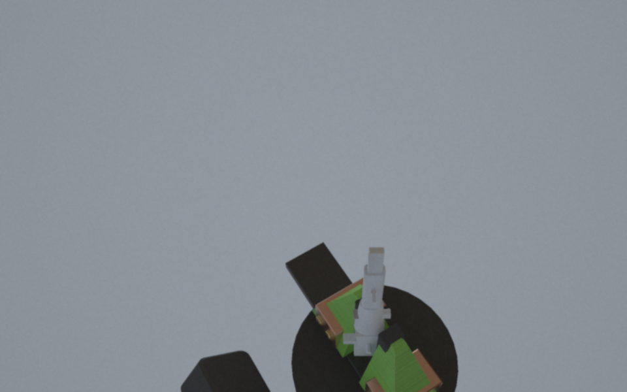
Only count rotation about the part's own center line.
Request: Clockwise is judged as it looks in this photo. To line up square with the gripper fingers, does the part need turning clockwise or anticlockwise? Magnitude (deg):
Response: 31.7° anticlockwise

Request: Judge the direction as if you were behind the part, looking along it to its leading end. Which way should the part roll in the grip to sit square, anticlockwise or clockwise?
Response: clockwise

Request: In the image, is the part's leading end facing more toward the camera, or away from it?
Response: toward
